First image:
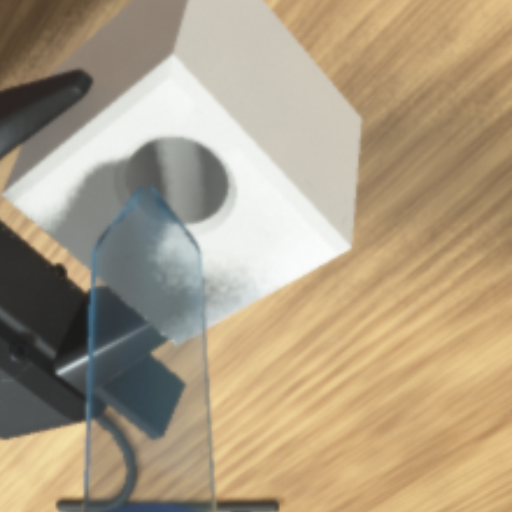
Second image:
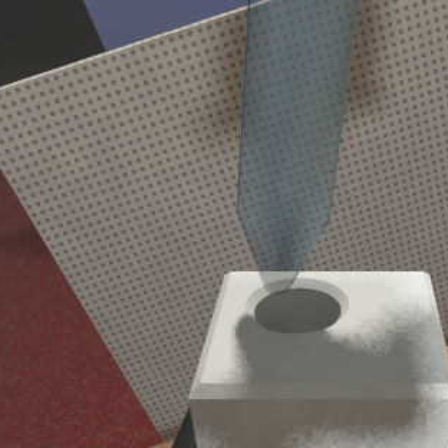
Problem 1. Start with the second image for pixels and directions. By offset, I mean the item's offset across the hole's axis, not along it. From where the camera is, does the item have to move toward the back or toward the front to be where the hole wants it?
back
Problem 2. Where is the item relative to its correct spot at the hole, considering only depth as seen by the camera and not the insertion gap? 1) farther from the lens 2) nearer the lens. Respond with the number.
2
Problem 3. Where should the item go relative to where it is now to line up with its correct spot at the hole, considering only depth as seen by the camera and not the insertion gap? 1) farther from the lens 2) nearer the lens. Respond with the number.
1
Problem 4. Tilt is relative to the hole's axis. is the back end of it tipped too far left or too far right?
right
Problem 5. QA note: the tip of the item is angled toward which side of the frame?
Left
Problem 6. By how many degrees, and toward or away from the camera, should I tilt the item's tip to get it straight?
6 degrees, away from the camera.
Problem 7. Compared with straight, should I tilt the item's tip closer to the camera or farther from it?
Farther from the camera.
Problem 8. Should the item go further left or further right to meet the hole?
right
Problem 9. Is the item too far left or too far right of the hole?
left
